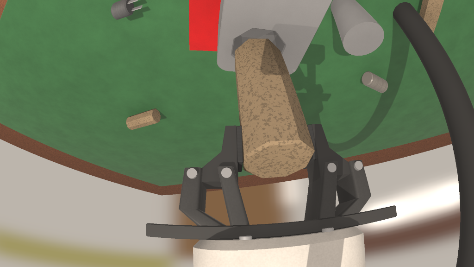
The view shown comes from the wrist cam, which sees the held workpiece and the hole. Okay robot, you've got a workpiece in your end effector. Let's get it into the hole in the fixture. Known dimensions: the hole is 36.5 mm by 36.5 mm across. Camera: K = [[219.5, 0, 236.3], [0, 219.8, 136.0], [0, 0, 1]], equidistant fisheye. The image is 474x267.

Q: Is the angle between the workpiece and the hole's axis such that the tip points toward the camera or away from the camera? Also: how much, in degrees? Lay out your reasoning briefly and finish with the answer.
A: If it were straight, the workpiece would be seen about 45° from end-on
It's seen about 34° from end-on
Its back end leans 45 - 34 = 11° toward the camera, so its tip points away from the camera
Final answer: away, 11 deg
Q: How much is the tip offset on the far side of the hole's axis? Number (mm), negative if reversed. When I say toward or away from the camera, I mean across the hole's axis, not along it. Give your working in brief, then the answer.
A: Tip at [257, 57], hole at [258, 49]
Gap along the axis ≈ 3.4 mm
Pushed straight in, it lands at [256, 54]
Its miss has a component of 4.5 px away from the camera
Scale that way ≈ 0.97 px/mm
Offset = 4.5 / 0.97 = 4.6 mm
Final answer: +4.6
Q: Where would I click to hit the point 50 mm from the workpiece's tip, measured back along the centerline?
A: [267, 105]
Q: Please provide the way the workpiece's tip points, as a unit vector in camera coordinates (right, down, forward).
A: [-0.06, -0.80, 0.60]
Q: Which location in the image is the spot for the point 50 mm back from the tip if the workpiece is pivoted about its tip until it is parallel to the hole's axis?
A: [263, 115]
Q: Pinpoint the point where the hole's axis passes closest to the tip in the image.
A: [258, 52]
